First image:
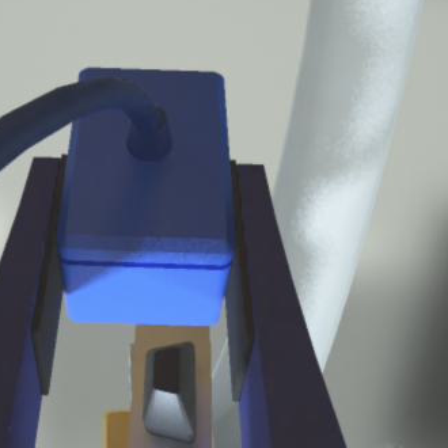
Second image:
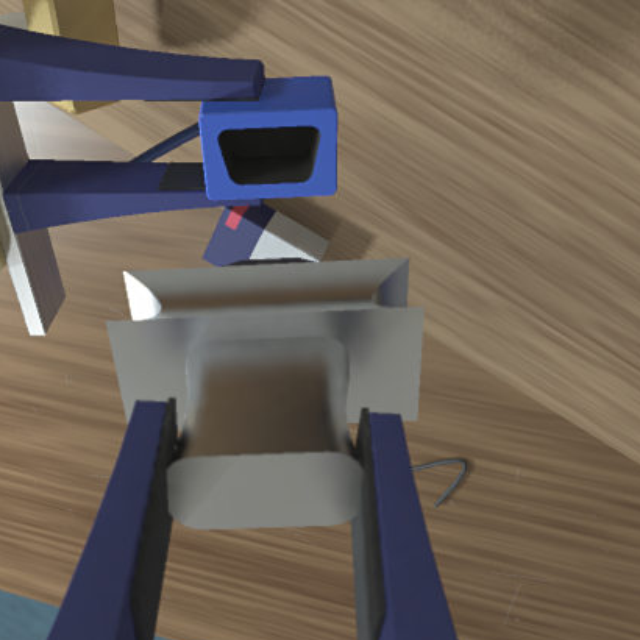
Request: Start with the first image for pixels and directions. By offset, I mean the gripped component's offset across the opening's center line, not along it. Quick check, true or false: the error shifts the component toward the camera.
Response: False
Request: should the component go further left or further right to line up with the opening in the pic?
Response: further left
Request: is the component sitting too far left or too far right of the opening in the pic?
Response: too far right
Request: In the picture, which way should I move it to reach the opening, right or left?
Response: left
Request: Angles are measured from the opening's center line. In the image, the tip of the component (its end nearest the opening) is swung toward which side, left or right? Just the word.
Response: left
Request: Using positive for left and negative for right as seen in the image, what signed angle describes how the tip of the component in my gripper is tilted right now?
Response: 6°
